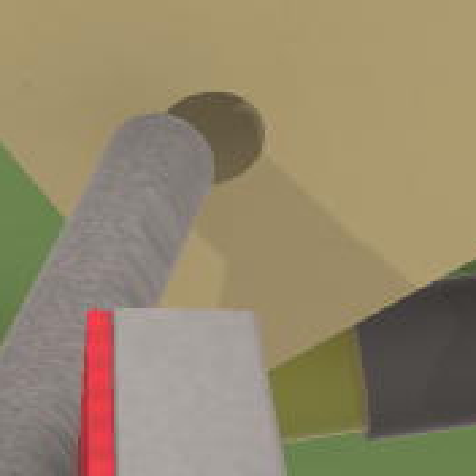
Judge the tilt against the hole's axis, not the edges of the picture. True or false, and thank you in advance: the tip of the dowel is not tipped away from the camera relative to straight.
False

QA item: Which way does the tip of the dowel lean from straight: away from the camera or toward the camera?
The tip leans 12.4° away from the camera.

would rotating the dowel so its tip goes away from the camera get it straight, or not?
no

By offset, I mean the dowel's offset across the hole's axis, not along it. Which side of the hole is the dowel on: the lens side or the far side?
the lens side

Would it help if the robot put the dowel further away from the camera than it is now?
Yes

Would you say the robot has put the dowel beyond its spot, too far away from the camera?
No

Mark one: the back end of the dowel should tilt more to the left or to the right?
right

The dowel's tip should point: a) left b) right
a

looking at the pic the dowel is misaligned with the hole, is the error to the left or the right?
to the left

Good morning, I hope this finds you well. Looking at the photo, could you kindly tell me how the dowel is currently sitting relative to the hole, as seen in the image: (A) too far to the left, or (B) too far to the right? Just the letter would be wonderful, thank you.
A
